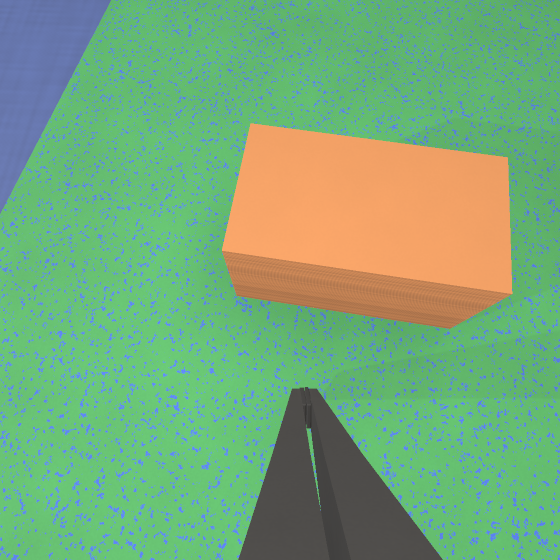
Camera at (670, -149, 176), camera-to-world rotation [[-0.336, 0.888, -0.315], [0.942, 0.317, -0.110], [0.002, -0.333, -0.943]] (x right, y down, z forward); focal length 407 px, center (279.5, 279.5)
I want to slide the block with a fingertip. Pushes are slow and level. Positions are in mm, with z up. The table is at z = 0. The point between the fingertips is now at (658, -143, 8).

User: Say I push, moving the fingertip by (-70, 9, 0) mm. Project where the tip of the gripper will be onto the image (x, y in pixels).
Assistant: (373, 253)

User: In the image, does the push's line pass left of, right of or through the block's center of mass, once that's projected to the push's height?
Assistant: Right of it

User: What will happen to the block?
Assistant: It slides, and turns counterclockwise by about 20° (seen from above).
